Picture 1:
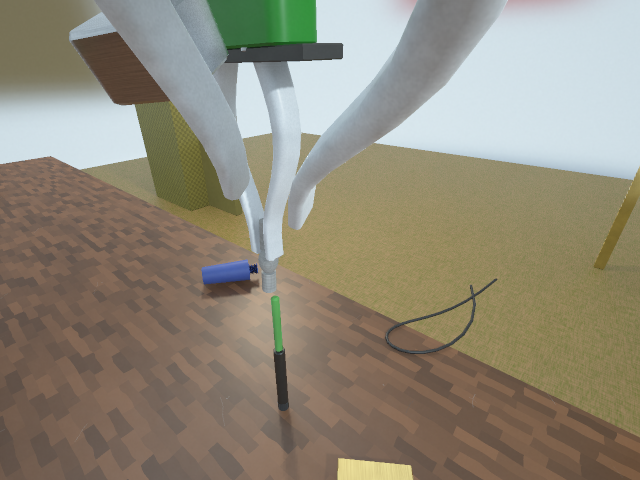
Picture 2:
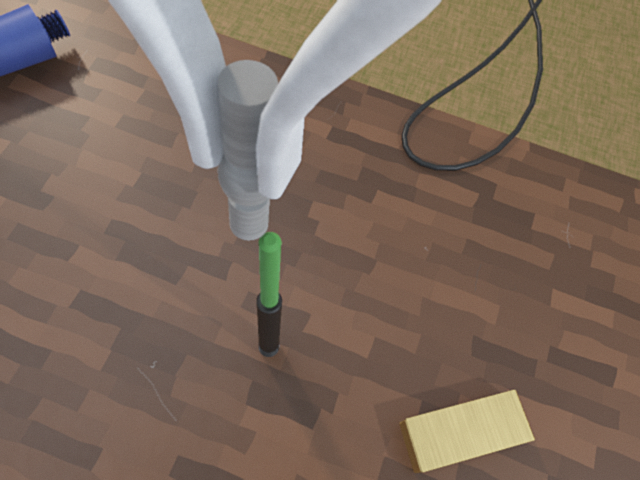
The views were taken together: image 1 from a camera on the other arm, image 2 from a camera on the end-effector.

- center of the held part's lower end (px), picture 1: [269, 289]
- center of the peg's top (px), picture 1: [274, 296]
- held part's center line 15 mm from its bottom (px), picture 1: [268, 271]
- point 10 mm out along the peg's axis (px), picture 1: [274, 285]
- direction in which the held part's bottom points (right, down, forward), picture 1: [-0.03, 0.90, 0.44]
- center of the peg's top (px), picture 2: [270, 240]
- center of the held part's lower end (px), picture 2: [248, 223]
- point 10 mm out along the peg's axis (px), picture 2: [270, 224]
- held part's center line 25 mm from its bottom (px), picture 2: [248, 171]
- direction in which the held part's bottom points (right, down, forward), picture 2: [-0.11, 0.46, 0.88]
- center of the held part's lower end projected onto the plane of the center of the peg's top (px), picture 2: [249, 228]
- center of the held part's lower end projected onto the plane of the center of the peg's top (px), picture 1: [269, 292]
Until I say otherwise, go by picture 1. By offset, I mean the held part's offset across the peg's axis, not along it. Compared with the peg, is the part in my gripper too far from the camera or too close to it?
It's too far from the camera.
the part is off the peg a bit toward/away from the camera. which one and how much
away, 5.6 mm
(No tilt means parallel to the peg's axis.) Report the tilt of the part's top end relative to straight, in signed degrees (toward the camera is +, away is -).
-2°
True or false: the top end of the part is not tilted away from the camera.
False
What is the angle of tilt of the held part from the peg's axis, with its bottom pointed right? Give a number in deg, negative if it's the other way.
-3
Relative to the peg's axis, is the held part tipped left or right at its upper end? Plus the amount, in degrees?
3° right
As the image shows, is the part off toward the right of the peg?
No
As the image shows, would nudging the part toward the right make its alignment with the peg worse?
No
